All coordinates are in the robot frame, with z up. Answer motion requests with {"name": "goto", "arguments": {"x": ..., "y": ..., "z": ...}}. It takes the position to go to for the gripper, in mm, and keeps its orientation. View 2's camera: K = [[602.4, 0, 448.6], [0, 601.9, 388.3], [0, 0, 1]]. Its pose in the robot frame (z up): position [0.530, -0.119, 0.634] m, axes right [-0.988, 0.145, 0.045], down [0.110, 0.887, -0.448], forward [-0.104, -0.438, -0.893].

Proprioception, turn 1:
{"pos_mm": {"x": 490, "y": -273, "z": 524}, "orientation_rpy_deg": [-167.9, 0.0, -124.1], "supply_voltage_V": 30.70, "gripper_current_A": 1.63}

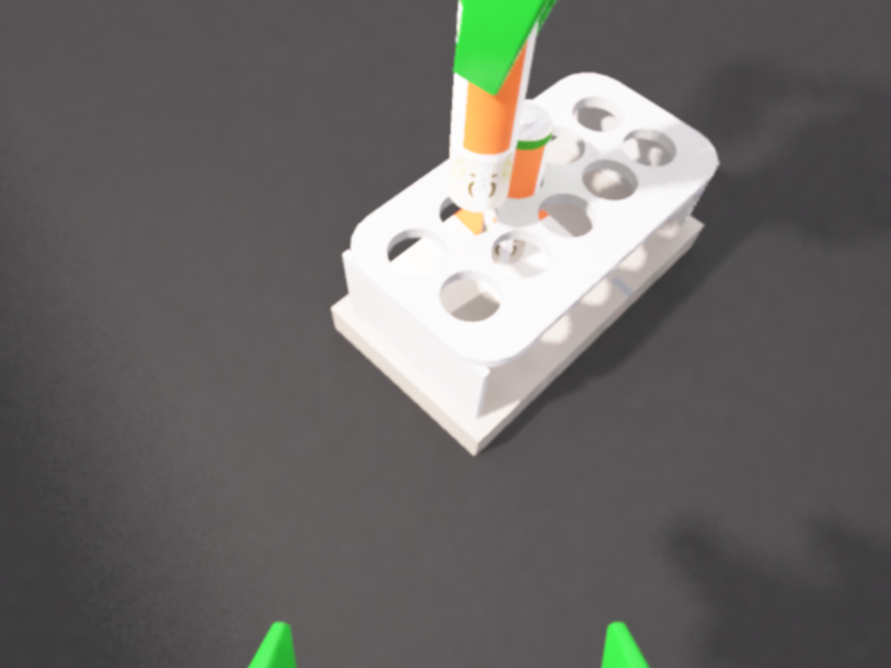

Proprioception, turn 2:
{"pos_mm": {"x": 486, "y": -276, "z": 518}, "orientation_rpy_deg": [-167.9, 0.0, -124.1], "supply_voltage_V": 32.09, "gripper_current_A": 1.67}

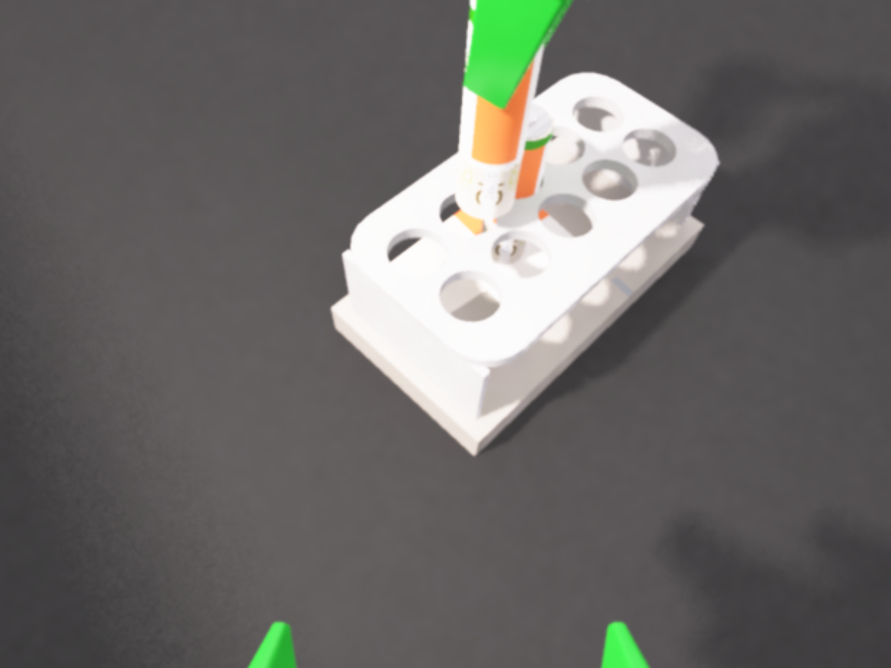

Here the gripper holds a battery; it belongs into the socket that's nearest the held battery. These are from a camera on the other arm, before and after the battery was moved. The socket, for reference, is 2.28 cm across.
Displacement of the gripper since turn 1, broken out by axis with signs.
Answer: {"x": -4, "y": -3, "z": -6}
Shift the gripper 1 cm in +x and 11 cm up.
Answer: {"name": "goto", "arguments": {"x": 496, "y": -276, "z": 628}}
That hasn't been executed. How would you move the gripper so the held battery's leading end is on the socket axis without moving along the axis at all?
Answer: {"name": "goto", "arguments": {"x": 491, "y": -279, "z": 518}}
